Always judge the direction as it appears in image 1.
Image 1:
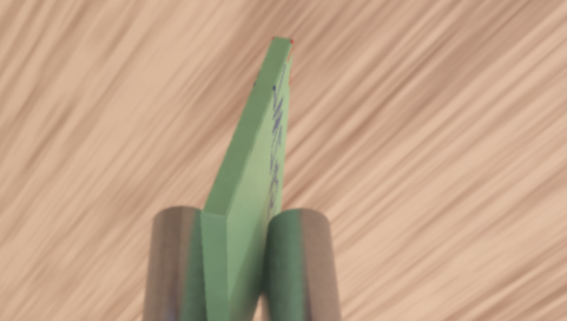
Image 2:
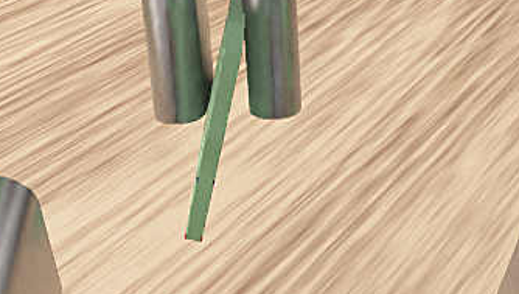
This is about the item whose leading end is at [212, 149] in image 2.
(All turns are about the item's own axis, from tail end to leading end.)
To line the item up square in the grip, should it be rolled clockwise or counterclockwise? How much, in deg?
16° counterclockwise

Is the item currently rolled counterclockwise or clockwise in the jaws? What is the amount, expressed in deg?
16° clockwise
